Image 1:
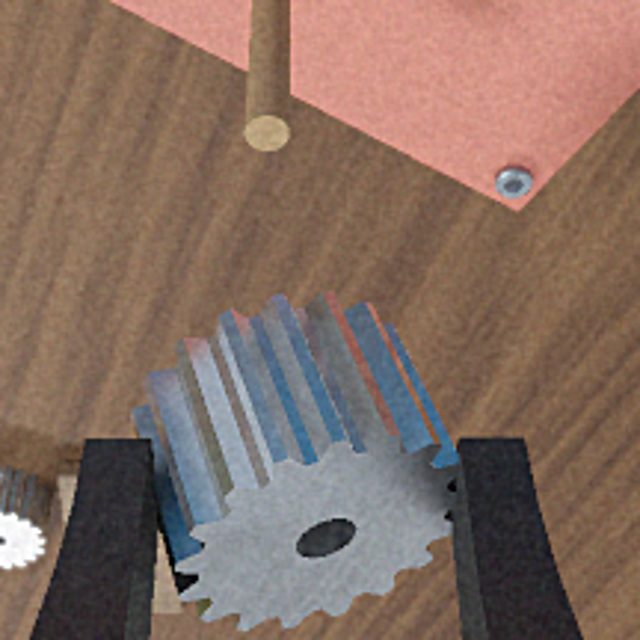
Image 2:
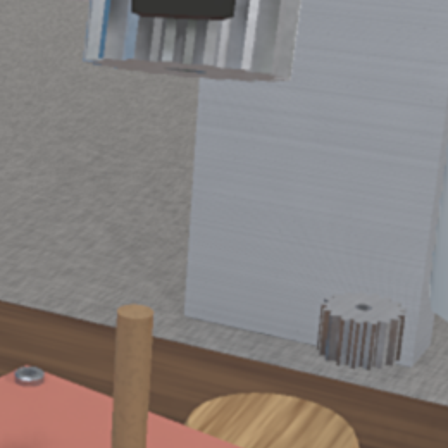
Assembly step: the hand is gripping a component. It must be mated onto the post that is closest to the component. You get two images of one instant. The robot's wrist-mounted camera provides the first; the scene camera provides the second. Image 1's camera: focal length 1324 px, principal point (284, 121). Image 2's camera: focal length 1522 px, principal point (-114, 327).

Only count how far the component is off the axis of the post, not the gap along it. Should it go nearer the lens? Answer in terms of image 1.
Yes
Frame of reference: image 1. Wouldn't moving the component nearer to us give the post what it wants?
Yes
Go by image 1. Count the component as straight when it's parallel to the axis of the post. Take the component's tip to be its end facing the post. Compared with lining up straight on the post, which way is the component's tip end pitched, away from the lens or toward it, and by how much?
Toward the lens, 2.6°
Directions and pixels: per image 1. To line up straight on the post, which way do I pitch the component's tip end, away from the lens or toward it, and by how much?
Away from the lens, 2.6°
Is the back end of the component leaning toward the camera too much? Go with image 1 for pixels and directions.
No
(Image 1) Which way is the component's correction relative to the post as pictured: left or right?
Left
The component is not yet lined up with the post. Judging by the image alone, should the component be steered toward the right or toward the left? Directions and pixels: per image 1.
Toward the left
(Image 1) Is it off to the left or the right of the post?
right
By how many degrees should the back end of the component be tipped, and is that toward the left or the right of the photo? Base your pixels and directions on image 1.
18.3°, toward the left.
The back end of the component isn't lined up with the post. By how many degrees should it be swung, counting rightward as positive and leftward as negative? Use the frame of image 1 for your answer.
-18.3°
